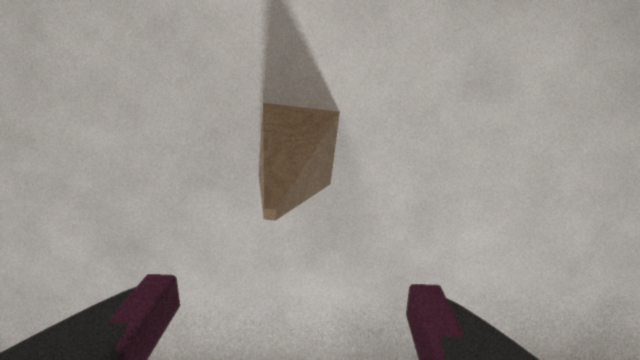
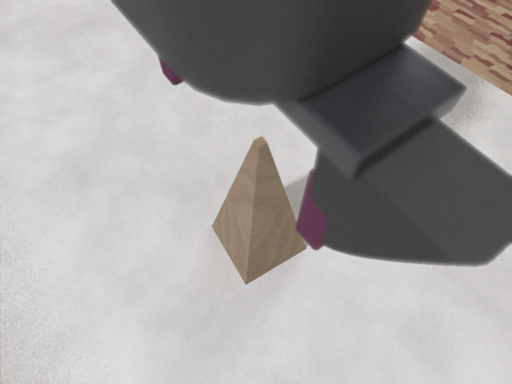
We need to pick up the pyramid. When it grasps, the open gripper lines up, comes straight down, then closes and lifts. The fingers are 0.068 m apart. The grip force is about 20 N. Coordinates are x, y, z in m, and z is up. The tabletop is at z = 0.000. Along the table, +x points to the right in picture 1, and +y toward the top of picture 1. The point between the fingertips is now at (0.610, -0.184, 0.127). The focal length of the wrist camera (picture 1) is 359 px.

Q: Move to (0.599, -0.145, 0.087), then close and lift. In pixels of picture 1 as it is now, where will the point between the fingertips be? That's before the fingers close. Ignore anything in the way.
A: (273, 137)

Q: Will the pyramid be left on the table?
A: Yes.
